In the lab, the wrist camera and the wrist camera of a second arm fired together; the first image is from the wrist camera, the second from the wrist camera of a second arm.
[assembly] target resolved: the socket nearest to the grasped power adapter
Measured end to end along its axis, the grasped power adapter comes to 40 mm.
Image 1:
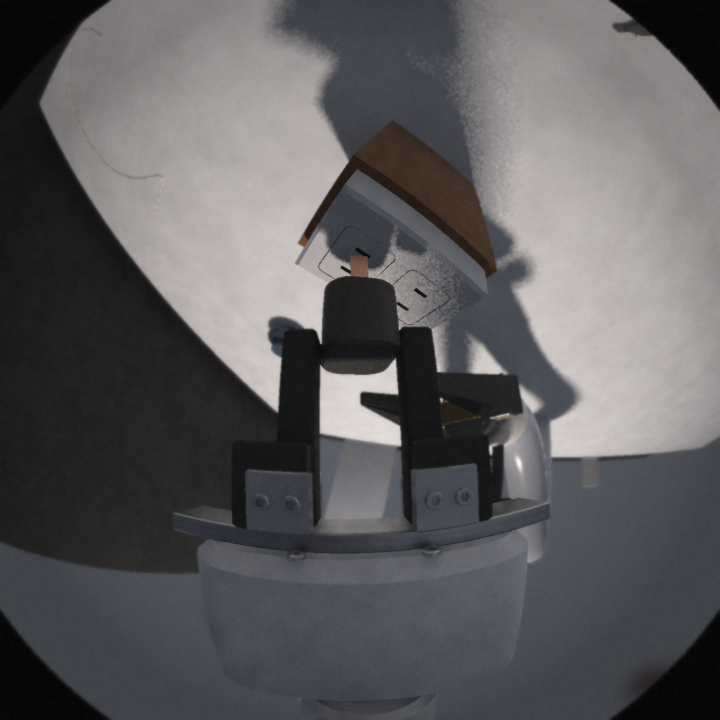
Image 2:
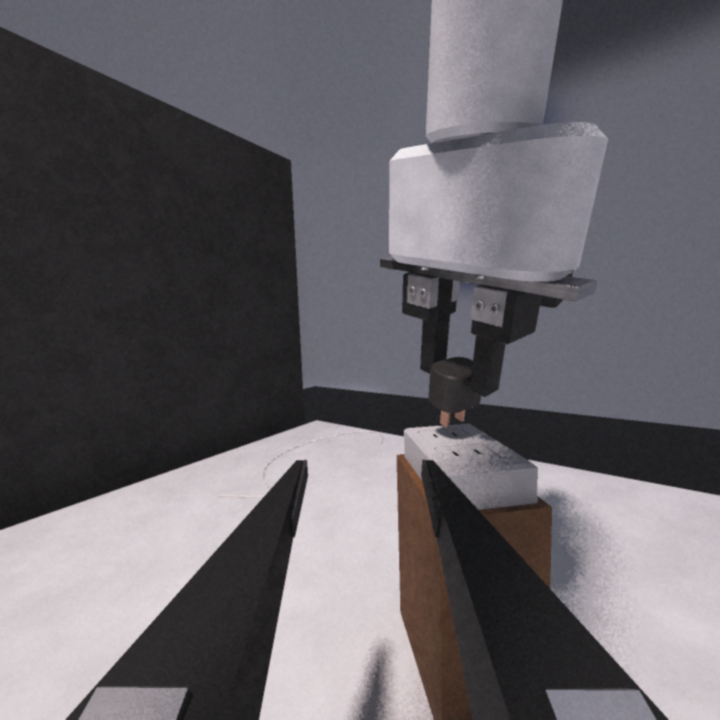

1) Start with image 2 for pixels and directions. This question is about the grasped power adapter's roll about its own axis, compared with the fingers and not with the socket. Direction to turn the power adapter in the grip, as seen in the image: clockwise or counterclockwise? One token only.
counterclockwise

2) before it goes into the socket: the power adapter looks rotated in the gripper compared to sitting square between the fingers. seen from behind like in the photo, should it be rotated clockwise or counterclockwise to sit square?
counterclockwise

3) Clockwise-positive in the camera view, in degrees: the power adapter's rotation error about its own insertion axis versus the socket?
-22°

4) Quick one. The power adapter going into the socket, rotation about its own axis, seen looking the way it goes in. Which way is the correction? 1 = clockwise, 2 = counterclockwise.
1

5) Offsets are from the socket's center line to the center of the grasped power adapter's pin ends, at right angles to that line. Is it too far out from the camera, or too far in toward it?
Too far out from the camera, 1.6 mm.

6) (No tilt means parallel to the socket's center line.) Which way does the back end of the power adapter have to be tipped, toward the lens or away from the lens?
Away from the lens

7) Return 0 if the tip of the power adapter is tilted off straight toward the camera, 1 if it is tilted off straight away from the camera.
1

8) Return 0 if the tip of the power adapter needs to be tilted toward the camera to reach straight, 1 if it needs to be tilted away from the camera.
0

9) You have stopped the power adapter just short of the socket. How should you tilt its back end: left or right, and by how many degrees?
Left, 5°

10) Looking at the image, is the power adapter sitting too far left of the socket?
No

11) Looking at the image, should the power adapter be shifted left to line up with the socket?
Yes
